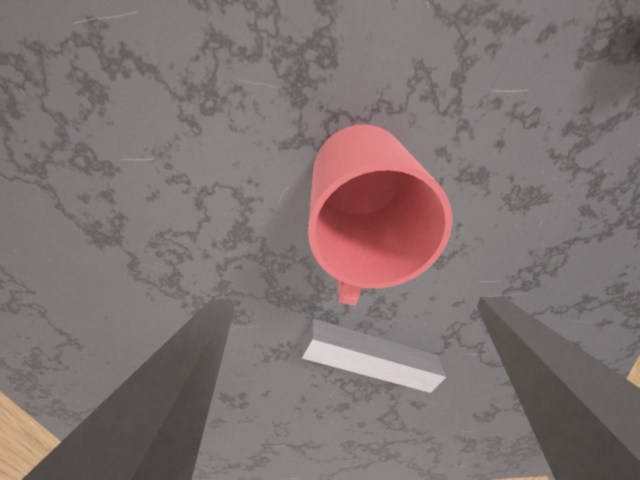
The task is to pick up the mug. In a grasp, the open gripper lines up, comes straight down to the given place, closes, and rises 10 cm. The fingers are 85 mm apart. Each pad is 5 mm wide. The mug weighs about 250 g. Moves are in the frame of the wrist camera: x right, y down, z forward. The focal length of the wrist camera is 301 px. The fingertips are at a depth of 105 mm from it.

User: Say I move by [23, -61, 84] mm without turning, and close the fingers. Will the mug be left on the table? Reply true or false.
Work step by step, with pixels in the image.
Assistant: Open fingertips: [308, 179] and [445, 176]
Their height above the table: 68 mm
Way in: clear.
The fingers overlap it by 35 mm from their tips.
Width at the pads: 75 mm
Once gripped, the pads press on it about 20° from head-on.
Weight: about 250 g
Center of mass: [363, 201], 26 mm horizontally from the middle of where it's gripped
The pads can hold that.
Answer: false

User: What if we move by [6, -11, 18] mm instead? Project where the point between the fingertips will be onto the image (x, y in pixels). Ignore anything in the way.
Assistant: [365, 267]

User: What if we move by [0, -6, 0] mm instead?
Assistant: [354, 285]

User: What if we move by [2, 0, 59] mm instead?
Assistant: [345, 280]

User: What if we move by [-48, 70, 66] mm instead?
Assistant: [256, 403]
